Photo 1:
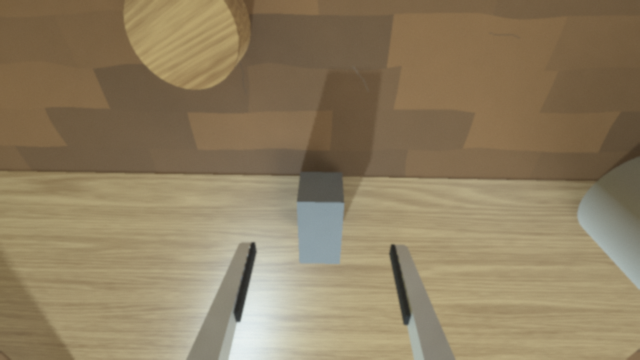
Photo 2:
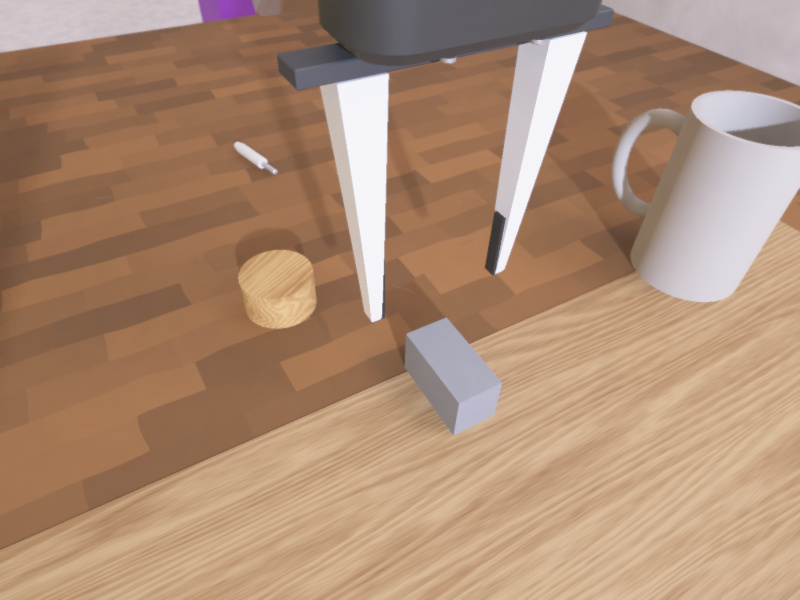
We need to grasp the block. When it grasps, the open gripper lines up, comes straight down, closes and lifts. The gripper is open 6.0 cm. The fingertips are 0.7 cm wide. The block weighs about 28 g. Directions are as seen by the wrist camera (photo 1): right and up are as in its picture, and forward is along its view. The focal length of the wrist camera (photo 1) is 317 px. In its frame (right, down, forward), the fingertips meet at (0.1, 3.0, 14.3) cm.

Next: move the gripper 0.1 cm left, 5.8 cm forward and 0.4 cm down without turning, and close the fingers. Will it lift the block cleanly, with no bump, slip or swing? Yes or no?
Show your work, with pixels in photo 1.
Open fingertips: (273, 233) and (368, 234)
Their height above the table: 0.9 cm
Way in: clear.
The fingers overlap it by 1.8 cm from their tips.
Width at the pads: 2.3 cm
Once gripped, the pads press on it head-on.
Weight: about 28 g
Center of mass: (320, 218), 1.7 cm horizontally from the middle of where it's gripped
The pads can hold that.
Answer: Yes

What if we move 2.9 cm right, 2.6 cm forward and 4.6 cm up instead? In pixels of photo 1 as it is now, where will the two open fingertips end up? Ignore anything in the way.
(321, 149) and (434, 151)

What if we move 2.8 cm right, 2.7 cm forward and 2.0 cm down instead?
(318, 273) and (431, 275)
